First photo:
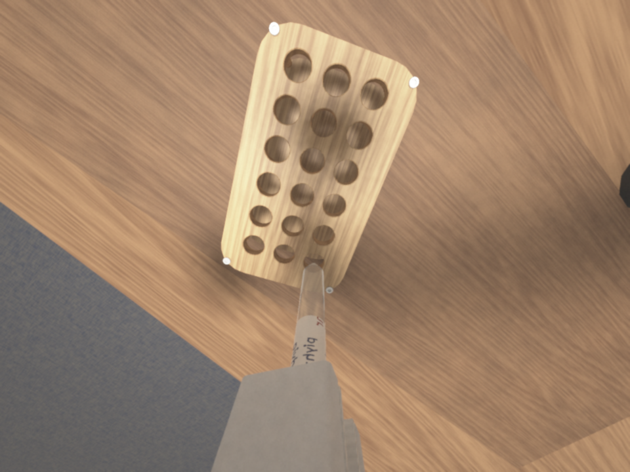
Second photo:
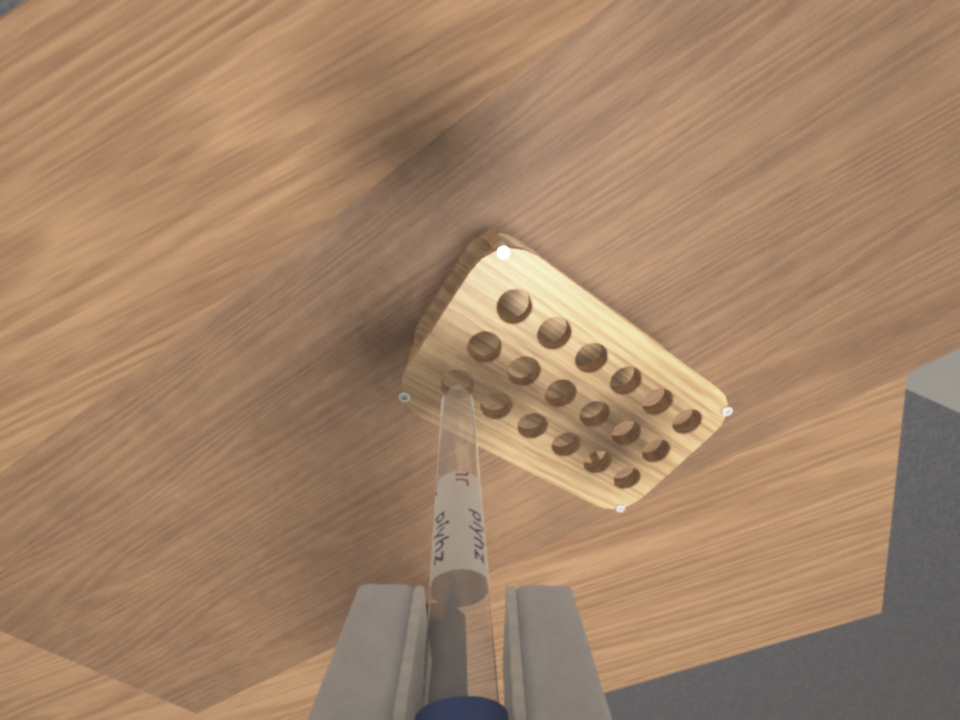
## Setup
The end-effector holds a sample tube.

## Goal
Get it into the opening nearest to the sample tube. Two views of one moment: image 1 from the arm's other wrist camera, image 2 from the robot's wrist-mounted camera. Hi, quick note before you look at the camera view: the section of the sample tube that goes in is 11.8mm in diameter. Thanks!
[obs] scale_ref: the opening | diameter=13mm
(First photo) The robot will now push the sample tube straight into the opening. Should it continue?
Yes. It's lined up and straight, so slide it straight in.
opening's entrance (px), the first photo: [313, 263]
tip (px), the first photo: [313, 264]
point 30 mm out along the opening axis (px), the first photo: [312, 291]
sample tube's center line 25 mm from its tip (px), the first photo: [312, 288]
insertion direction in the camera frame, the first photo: [0.02, -0.37, 0.93]
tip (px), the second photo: [457, 387]
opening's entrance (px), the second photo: [457, 384]
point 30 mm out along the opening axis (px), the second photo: [457, 430]
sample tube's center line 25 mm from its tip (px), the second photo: [457, 425]
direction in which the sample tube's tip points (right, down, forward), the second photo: [-0.06, -0.43, 0.90]
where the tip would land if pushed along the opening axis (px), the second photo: [457, 384]
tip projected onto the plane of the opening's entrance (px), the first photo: [313, 263]
